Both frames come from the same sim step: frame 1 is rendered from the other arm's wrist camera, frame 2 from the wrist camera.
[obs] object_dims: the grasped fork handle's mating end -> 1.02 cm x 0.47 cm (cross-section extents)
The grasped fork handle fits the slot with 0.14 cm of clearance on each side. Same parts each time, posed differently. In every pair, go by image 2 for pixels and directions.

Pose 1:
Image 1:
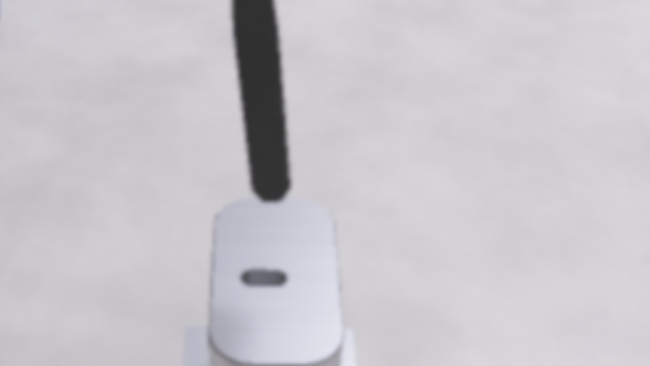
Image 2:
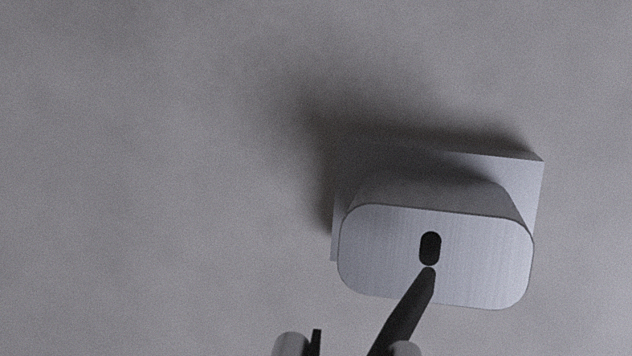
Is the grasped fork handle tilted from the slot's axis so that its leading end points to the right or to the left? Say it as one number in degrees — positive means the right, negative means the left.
8.2
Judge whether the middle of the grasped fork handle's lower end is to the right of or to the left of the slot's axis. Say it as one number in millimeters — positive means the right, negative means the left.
-0.2
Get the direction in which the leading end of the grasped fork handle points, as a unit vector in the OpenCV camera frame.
[0.21, -0.14, 0.97]

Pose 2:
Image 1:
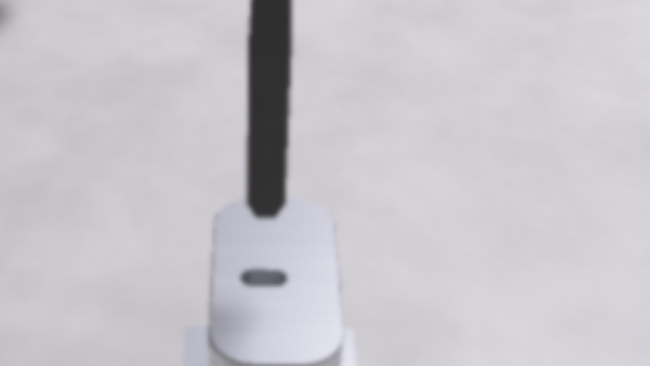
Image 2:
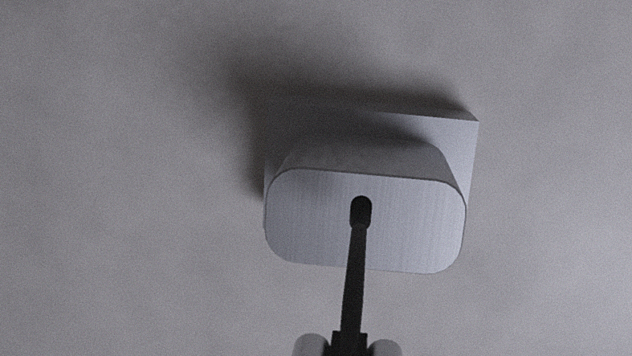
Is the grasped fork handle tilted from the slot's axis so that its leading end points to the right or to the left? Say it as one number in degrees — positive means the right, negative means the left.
0.0
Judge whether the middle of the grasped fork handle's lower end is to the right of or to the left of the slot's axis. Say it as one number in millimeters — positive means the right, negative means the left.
0.0
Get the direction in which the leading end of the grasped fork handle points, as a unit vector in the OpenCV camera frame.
[-0.01, -0.31, 0.95]

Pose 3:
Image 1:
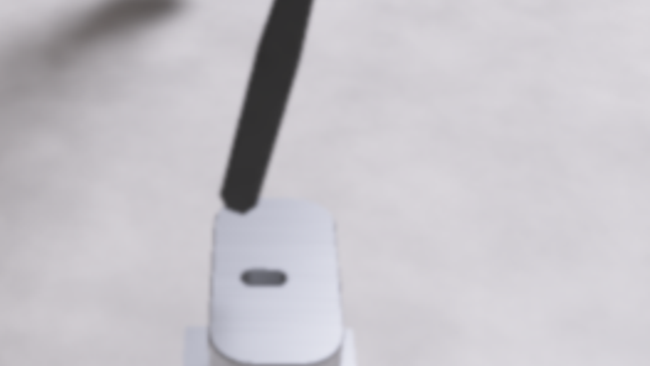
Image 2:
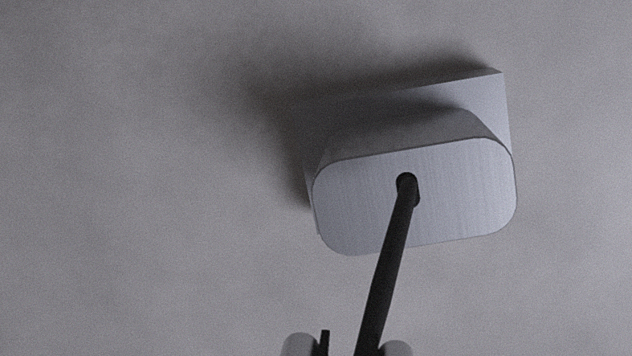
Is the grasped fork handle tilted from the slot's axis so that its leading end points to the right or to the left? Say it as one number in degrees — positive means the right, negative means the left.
9.5
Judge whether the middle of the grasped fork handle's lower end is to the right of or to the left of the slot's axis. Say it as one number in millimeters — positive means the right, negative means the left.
-0.5
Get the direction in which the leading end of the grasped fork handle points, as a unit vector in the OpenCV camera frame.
[0.16, -0.50, 0.85]

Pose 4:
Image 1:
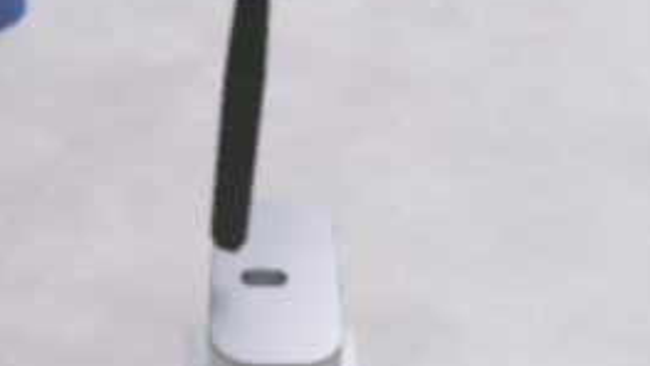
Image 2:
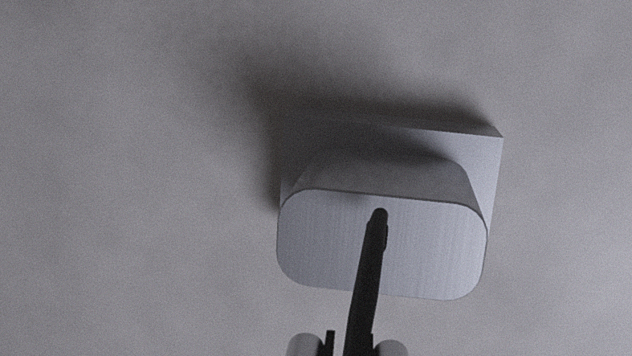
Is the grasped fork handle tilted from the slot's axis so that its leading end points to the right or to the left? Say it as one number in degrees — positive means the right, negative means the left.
0.3
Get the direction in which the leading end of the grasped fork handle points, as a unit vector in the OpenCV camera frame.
[0.05, -0.38, 0.92]

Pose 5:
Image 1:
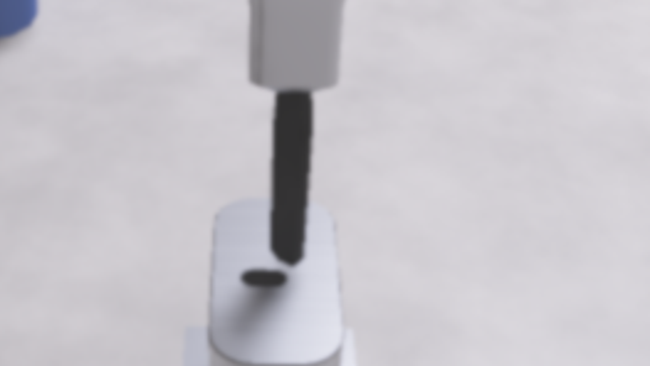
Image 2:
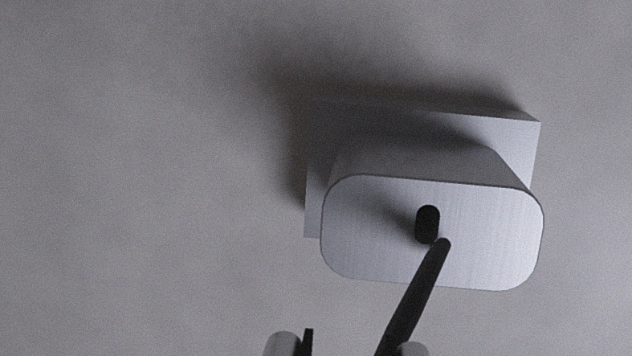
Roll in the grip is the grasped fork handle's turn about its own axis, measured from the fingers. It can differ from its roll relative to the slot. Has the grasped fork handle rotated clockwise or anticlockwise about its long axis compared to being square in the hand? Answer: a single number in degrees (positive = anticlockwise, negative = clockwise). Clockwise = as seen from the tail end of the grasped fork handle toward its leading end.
-29.8
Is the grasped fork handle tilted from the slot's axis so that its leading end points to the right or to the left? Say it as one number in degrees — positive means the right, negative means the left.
13.3
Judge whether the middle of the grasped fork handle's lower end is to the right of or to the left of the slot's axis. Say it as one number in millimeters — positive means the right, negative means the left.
2.1
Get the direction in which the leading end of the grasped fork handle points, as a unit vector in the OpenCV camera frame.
[0.24, -0.27, 0.93]

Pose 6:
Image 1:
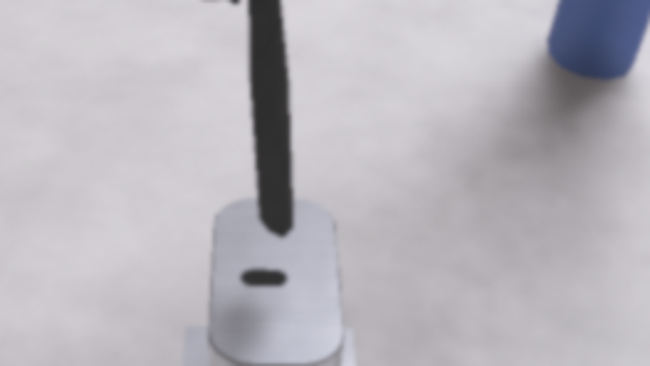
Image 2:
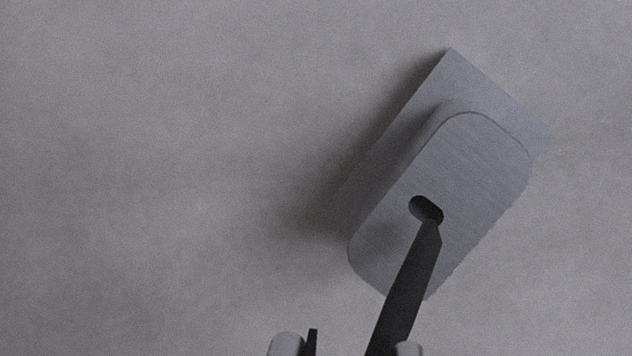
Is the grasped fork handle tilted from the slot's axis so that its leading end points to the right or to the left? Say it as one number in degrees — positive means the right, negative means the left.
8.8
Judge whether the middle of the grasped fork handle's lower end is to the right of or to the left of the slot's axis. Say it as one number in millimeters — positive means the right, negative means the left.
2.5
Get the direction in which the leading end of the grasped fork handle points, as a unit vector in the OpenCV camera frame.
[0.22, -0.34, 0.92]
